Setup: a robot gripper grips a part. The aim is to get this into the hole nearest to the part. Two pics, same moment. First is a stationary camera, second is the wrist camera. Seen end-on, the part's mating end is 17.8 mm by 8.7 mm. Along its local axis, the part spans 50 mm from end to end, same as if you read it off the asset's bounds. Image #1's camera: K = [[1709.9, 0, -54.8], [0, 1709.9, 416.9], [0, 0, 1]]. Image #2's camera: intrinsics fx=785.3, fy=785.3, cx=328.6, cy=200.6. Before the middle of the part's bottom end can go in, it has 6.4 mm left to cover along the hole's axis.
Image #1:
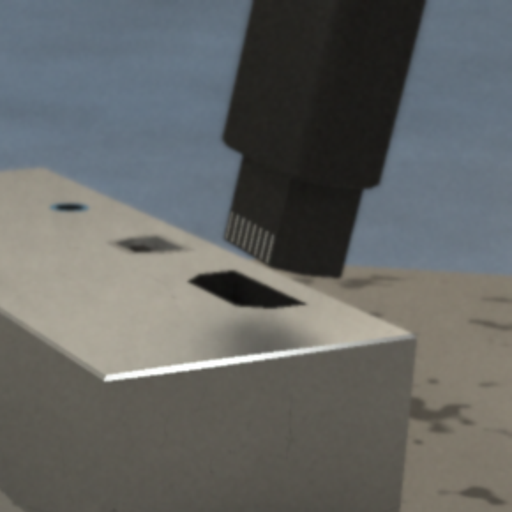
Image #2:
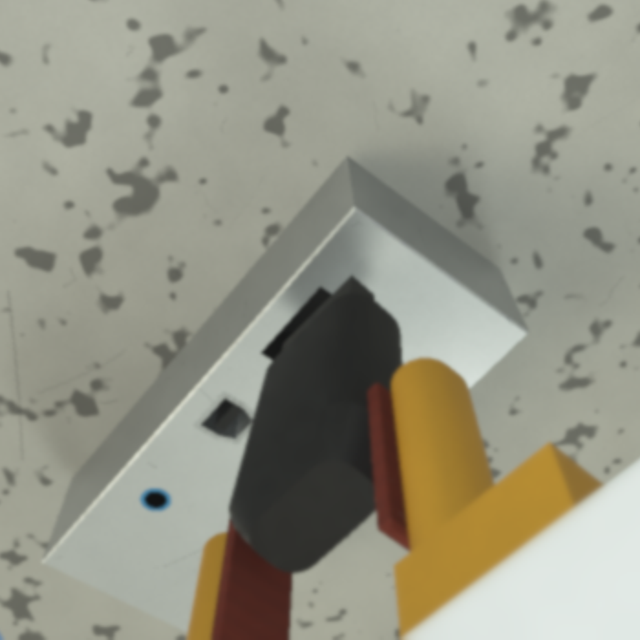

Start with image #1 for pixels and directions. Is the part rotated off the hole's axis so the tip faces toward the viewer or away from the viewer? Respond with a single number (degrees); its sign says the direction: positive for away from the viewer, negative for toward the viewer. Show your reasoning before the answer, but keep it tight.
If it were straight, the part would be seen about 75° from end-on
It's seen about 78° from end-on
Its tail end leans 78 - 75 = 3° away from the viewer, so its tip points toward the viewer
=> -3

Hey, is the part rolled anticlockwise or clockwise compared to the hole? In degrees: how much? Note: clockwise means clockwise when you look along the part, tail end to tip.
clockwise, 3°

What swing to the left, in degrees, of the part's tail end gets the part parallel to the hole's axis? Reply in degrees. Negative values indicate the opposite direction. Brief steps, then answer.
Tip at (275, 256)
30 mm back along its center line: (332, 17)
If it were straight, that would be at (291, 14)
The difference has a component of 40.9 px to the right
At about 8.46 px/mm, that's 40.9 / 8.46 = 4.8 mm
Its tail end leans asin(4.8 / 30) = 9° that way, so its tip points to the left
=> 9

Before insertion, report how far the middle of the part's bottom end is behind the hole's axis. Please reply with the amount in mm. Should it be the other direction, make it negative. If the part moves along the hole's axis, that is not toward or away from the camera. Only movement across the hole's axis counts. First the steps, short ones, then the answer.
Image #1: tip at (275, 256), hole at (240, 290)
Image #2: tip at (335, 324), hole at (309, 332)
Let g be the gap along the axis, d the offset away from image #1's camera, and s the offset to the right in image #1
s ≈ 4.1 mm
In image #1 it looks 4.4 mm out along the axis: 0.96 g + 0.27 d = 4.4
In image #2 it looks 4.6 mm across the axis (right is positive): -0.95 d - 0.32 s = 4.6
Solving: g = 6.3 mm, d = -6.2 mm
=> -6.2

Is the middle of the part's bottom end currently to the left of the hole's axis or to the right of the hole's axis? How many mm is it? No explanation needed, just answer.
right, 4.1 mm

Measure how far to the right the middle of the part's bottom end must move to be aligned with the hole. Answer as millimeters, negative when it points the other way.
-4.1

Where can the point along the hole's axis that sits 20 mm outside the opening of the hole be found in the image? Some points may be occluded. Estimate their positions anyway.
(249, 138)

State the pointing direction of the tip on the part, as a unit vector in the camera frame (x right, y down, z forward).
[-0.17, 0.93, 0.33]

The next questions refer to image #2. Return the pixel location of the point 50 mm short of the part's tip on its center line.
(313, 516)

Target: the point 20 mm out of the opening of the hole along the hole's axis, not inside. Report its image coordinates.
(310, 403)

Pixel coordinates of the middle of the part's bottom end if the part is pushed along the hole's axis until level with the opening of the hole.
(334, 305)

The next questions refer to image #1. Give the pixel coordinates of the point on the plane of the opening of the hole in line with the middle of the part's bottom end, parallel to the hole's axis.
(272, 305)

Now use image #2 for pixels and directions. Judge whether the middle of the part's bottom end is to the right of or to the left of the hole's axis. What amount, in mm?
right, 4.8 mm
